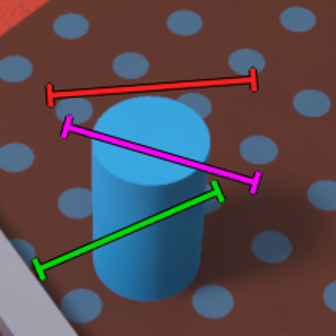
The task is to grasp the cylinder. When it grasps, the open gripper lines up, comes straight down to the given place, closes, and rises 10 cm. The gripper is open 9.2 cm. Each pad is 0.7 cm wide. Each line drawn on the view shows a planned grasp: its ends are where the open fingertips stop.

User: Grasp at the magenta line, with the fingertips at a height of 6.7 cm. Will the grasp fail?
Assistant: No
